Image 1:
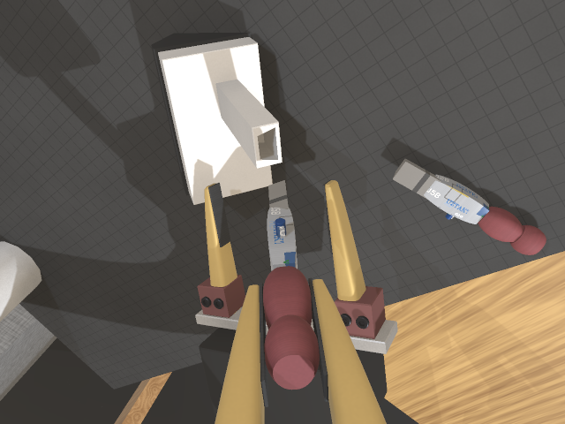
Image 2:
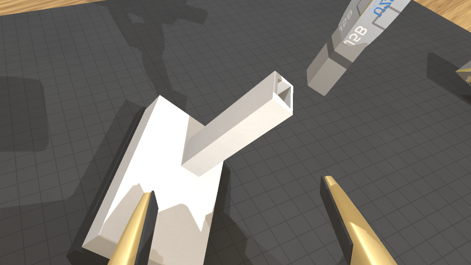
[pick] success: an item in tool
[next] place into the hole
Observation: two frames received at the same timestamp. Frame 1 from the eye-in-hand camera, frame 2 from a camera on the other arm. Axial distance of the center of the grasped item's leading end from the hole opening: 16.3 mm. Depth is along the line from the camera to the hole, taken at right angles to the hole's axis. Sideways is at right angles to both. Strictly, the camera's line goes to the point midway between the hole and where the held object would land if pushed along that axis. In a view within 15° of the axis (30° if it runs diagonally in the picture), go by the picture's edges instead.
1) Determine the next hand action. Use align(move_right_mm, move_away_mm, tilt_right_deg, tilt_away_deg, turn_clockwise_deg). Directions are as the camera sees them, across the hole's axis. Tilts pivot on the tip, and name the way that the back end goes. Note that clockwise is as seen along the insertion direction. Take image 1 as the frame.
align(7.9, -9.1, 14, 10, -1)
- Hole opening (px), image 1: (267, 146)
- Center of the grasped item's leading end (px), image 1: (277, 194)
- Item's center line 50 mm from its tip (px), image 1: (285, 285)
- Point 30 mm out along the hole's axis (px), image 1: (297, 182)
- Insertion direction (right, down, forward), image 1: [-0.34, -0.50, 0.80]
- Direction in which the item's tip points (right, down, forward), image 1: [-0.05, -0.51, 0.86]
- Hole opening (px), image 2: (284, 91)
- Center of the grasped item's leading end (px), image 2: (314, 81)
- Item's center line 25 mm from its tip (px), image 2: (367, 14)
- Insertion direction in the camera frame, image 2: [-0.66, 0.47, 0.59]
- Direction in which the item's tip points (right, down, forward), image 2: [-0.42, 0.63, 0.65]
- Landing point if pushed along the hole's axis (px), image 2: (277, 107)
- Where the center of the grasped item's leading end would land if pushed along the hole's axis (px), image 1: (263, 175)
